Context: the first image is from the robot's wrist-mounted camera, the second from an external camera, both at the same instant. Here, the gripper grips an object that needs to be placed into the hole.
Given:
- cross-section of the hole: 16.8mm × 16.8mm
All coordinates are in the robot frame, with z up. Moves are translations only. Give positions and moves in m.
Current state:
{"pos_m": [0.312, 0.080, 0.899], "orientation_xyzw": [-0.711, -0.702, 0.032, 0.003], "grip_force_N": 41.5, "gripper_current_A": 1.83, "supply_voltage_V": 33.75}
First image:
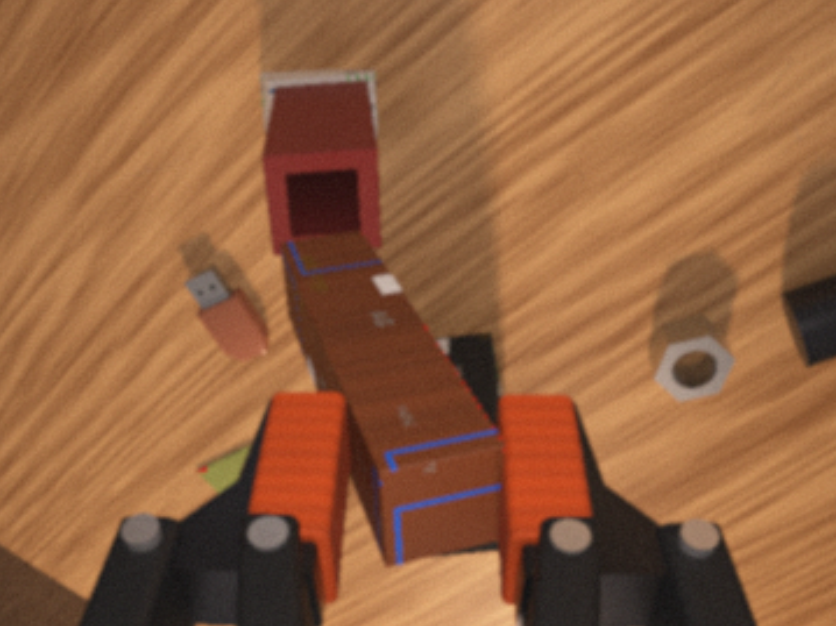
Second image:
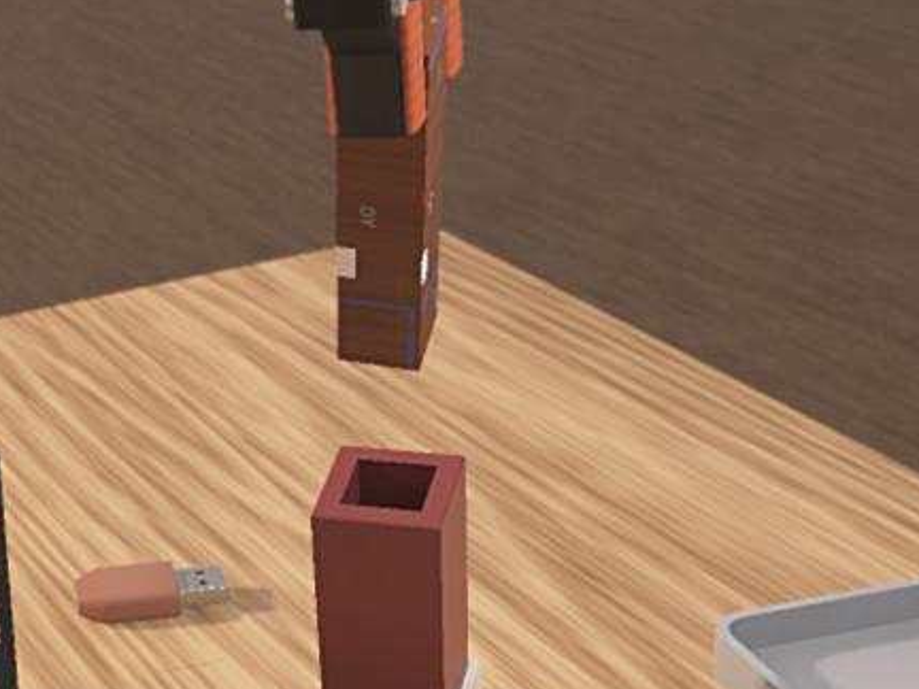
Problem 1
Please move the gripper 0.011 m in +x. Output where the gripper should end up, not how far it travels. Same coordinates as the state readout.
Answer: [0.323, 0.080, 0.899]
